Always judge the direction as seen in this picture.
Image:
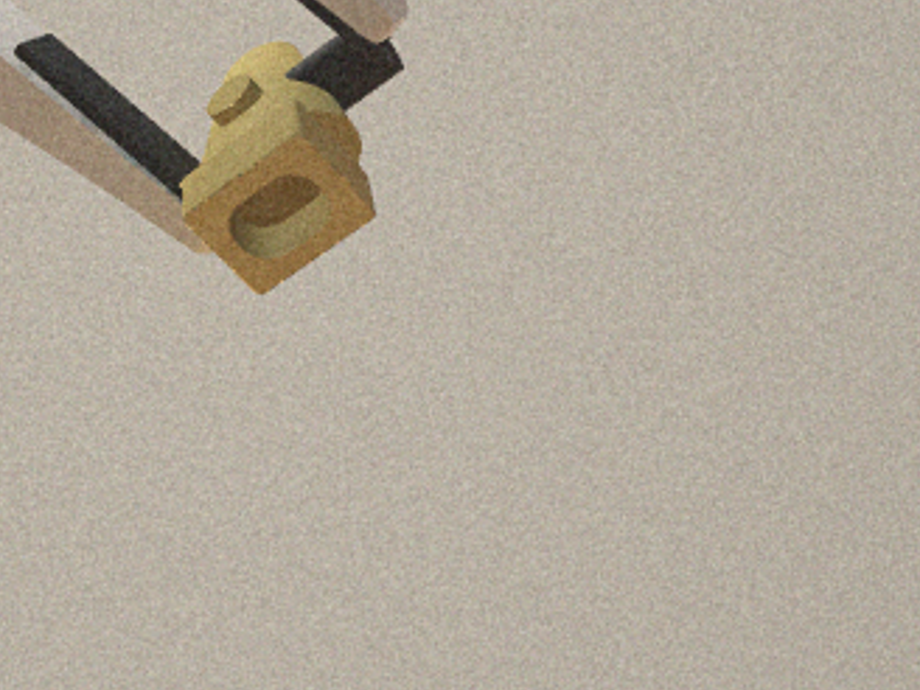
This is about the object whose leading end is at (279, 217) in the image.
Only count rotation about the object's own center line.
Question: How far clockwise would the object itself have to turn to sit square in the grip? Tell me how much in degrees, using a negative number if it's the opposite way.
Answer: -16

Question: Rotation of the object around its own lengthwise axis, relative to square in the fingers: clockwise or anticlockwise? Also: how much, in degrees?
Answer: 16° clockwise
